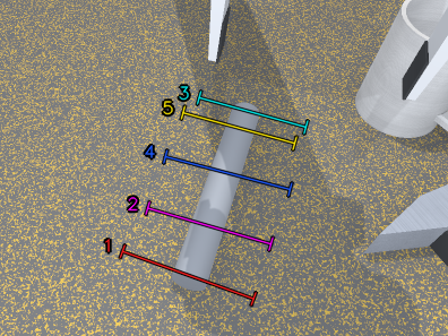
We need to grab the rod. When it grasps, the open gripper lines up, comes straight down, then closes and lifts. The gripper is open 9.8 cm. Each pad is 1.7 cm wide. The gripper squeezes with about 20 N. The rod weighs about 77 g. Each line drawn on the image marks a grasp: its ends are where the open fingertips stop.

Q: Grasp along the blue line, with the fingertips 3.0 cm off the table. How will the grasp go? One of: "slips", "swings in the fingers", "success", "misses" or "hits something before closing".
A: misses
